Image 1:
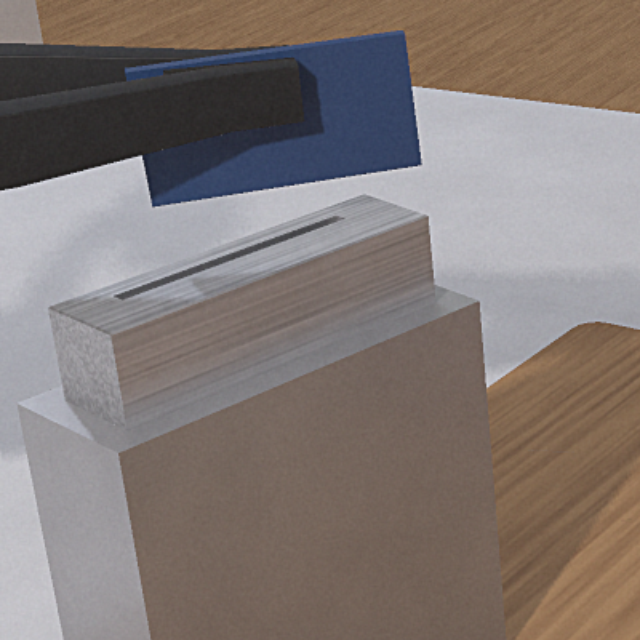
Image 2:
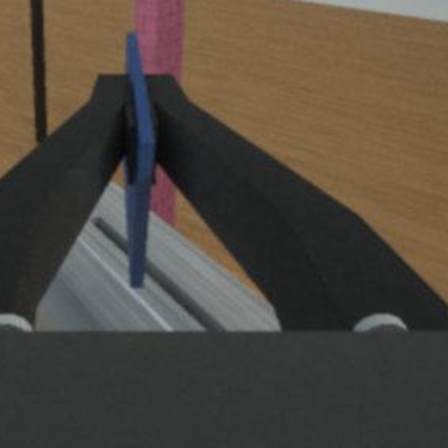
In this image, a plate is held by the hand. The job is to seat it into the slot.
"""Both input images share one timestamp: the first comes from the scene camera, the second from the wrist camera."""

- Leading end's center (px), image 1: (288, 184)
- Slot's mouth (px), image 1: (234, 255)
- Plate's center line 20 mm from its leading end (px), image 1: (276, 108)
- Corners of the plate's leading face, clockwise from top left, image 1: (152, 203), (419, 161), (421, 165), (153, 207)
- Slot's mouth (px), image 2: (165, 283)
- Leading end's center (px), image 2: (130, 198)
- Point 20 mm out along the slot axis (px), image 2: (168, 212)
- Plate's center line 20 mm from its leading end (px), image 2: (134, 130)
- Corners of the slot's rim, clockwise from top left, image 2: (87, 219), (99, 215), (277, 375), (263, 383)
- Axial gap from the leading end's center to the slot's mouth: 14 mm
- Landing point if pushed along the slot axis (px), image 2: (129, 244)
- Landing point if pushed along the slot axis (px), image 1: (295, 236)
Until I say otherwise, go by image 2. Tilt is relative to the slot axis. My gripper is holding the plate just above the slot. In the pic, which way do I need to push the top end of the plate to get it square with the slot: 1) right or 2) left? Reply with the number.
2
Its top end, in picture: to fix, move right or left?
left
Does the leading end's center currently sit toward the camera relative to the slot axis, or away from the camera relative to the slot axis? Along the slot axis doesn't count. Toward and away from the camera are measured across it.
Away
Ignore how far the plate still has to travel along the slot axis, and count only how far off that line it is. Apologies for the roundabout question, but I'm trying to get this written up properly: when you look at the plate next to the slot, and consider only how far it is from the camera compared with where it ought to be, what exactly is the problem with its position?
It's too far from the camera
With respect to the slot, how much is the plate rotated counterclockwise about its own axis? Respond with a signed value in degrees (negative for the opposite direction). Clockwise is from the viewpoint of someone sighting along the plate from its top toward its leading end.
-32
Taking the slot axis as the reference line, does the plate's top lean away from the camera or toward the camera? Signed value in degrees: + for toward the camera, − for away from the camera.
+2
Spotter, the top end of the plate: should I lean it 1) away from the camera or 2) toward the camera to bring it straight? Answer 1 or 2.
1
